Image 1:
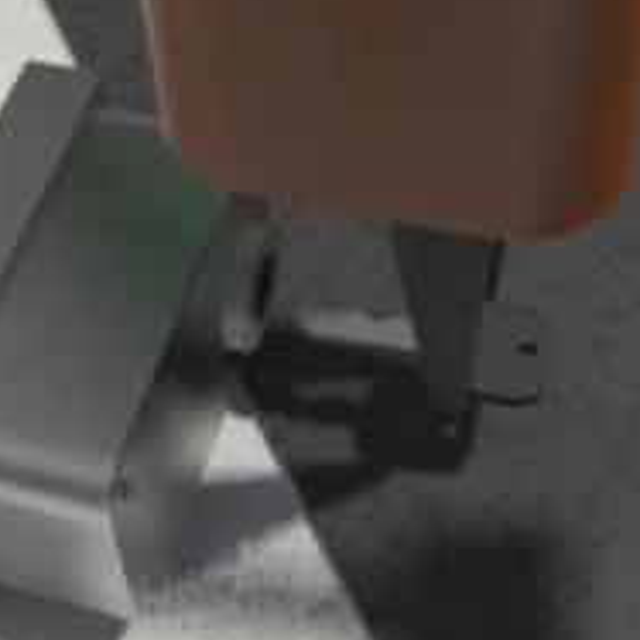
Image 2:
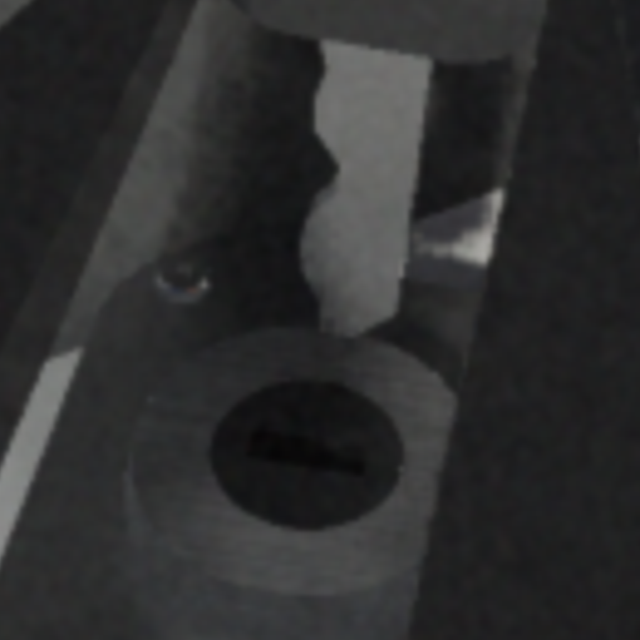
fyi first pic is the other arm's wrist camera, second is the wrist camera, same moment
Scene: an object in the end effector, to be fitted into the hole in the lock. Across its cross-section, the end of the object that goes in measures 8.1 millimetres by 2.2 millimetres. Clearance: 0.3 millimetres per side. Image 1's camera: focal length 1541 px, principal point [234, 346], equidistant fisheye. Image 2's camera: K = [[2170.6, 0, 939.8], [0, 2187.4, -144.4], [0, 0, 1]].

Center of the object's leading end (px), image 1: [299, 315]
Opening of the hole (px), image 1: [262, 288]
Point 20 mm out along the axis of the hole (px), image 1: [362, 310]
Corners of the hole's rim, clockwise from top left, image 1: [268, 267], [269, 275], [256, 310], [255, 301]
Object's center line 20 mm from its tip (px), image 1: [399, 333]
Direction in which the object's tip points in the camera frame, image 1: [-0.97, -0.18, 0.19]
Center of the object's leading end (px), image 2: [339, 323]
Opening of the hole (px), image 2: [308, 452]
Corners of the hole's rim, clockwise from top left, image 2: [253, 428], [369, 448], [363, 477], [245, 457]
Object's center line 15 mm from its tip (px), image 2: [358, 173]
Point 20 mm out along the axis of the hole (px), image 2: [347, 260]
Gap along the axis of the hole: 7 mm
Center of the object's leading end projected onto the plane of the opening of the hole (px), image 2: [326, 389]
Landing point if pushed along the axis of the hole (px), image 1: [263, 308]

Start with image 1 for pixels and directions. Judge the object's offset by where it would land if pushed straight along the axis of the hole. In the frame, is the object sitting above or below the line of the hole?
Below

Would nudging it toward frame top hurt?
No

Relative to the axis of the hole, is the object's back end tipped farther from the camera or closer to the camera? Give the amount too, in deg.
2.3 degrees farther

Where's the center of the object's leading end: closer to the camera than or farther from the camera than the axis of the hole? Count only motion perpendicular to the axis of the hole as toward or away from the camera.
Farther

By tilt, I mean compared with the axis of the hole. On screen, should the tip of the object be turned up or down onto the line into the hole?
up
